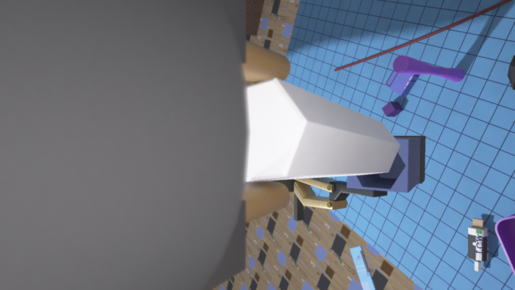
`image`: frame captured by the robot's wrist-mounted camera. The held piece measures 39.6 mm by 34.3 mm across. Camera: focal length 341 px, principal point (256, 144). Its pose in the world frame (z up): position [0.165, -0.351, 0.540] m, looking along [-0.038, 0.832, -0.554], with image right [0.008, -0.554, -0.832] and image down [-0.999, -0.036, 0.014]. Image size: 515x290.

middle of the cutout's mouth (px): (376, 164)
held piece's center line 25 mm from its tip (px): (359, 147)
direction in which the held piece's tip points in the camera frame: [0.56, 0.06, 0.82]
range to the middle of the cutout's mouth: 26.7 cm
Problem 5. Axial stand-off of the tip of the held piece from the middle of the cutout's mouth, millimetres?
Can't tell exactly when looking along the axis: probably 0 to 26 mm. A side view would settle it.
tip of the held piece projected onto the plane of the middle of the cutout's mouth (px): (376, 148)
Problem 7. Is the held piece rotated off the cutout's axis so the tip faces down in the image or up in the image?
down
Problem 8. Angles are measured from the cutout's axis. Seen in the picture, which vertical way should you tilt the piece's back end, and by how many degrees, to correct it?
Down, 4.8°
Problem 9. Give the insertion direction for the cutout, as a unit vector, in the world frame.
[0.00, 0.41, -0.91]
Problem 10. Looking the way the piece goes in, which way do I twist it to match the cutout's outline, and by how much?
Clockwise, 9.7°
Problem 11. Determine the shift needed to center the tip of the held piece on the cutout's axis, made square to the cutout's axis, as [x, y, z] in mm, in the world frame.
[-12.0, -0.2, -0.1]
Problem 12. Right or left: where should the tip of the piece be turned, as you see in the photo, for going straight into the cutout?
left
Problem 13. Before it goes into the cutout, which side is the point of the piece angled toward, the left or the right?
It's angled toward the right.
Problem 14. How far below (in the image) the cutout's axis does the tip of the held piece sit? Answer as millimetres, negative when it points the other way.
-12.0
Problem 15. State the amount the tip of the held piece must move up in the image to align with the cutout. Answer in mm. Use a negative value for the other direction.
-12.0
